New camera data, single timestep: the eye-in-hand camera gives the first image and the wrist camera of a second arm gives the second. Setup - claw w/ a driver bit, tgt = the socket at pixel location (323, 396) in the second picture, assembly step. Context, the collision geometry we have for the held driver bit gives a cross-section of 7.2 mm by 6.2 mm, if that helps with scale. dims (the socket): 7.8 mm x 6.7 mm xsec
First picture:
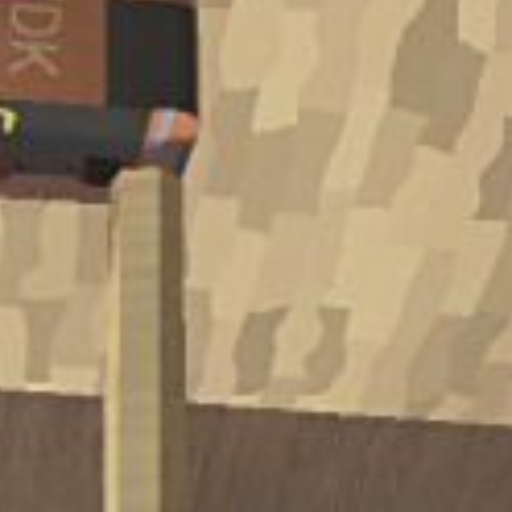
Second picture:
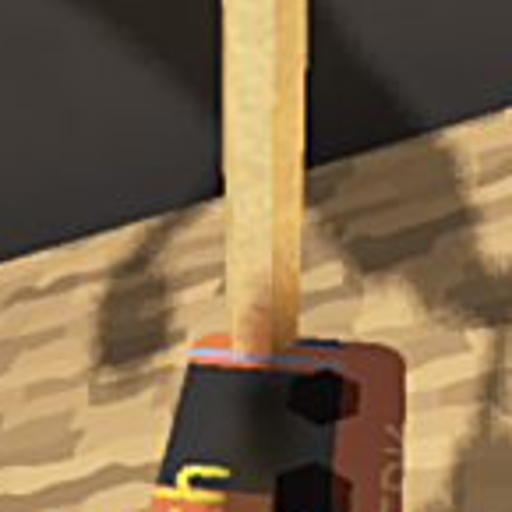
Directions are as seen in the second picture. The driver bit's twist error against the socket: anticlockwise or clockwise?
The twist error is anticlockwise.
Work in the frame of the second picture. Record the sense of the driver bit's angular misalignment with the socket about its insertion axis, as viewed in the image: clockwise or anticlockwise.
anticlockwise
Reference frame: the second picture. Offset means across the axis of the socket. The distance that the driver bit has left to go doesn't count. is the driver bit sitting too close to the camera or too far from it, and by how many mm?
too far from the camera, 3.9 mm
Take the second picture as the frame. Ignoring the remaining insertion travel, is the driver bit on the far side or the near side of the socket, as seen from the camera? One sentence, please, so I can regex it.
It is on the far side.
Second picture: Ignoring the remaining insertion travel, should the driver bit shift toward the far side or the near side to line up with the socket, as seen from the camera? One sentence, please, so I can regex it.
It should shift toward the near side.
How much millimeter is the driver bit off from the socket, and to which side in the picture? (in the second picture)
5.9 mm to the left
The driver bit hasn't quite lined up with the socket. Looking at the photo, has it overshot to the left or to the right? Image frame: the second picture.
It has overshot to the left.
